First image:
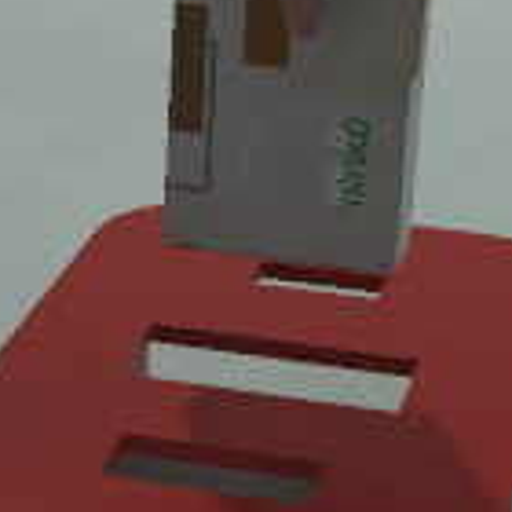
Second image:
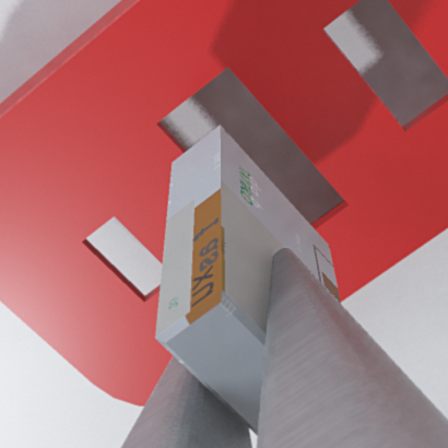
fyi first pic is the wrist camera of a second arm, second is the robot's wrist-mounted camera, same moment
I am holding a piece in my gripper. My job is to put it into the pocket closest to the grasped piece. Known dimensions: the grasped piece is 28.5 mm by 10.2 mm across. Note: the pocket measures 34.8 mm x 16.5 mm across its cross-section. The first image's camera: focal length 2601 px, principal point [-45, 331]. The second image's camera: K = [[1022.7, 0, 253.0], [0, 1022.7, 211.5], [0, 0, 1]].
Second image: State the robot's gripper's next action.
It's lined up and straight, so push it straight in.

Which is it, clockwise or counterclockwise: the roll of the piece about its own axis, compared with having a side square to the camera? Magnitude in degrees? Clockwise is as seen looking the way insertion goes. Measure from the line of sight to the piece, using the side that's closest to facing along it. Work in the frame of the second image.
36 degrees counterclockwise
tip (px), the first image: [285, 248]
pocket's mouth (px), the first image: [269, 366]
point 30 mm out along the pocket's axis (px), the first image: [283, 138]
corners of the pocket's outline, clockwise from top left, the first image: [151, 323], [420, 360], [397, 412], [117, 372]
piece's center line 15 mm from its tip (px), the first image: [293, 132]
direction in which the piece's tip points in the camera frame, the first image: [-0.01, 0.91, 0.40]
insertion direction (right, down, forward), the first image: [-0.01, 0.92, 0.40]
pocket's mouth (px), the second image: [254, 165]
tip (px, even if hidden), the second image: [252, 202]
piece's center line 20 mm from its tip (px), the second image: [256, 261]
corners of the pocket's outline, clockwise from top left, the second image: [156, 124], [228, 66], [349, 205], [279, 255]
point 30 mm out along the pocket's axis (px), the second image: [261, 246]
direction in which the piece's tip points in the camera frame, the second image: [-0.03, -0.44, 0.89]
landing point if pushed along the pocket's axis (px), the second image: [249, 163]
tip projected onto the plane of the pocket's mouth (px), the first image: [278, 365]
